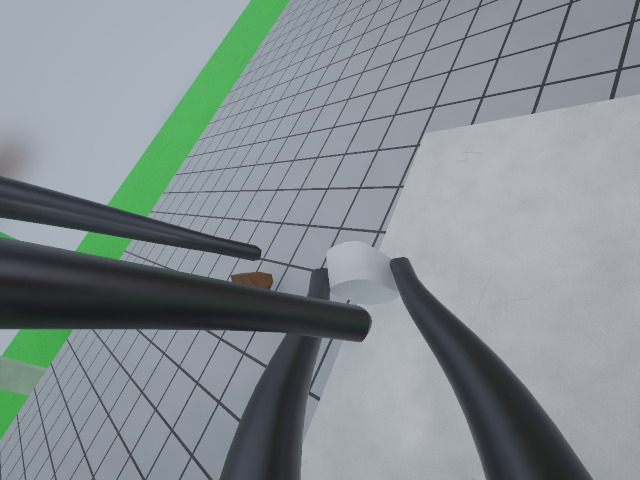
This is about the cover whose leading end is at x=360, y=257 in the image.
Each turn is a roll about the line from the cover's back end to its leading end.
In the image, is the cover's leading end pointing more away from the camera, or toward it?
away
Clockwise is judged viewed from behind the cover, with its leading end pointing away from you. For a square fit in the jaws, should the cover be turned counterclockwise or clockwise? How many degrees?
clockwise, 29.1°
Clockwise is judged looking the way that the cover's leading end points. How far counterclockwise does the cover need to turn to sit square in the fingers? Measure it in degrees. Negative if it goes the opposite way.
-29.1
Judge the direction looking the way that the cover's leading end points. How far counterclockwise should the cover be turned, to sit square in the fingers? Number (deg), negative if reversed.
-29.1
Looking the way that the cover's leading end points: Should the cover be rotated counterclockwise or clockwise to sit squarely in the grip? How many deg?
clockwise, 29.1°
